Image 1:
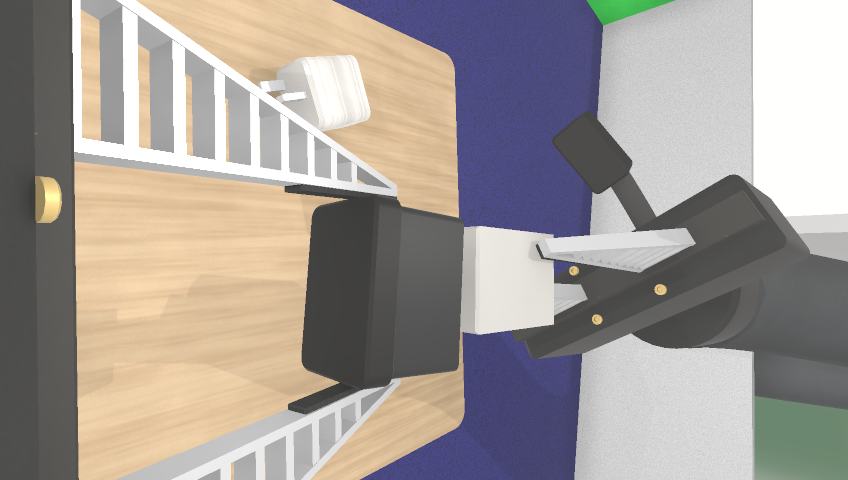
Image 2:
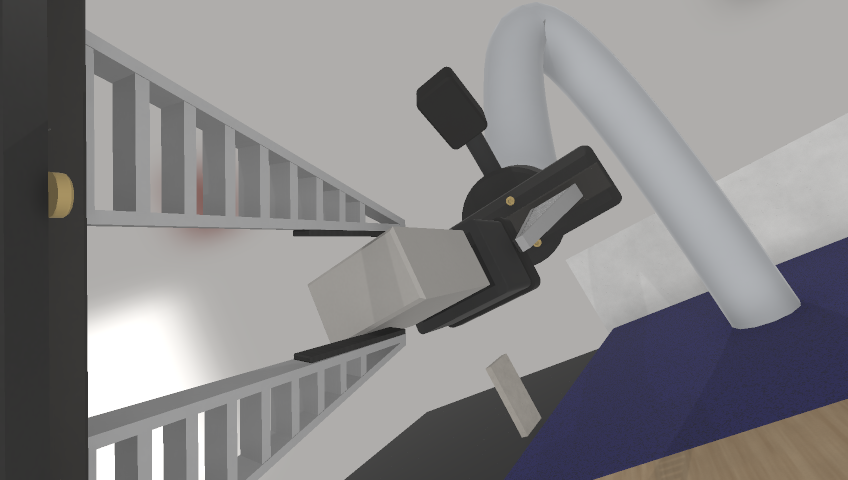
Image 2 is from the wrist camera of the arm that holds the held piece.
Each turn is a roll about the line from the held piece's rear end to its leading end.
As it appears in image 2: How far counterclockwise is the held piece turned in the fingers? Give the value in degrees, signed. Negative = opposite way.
29
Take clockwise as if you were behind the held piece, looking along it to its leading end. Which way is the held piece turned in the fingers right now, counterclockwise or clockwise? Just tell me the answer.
counterclockwise
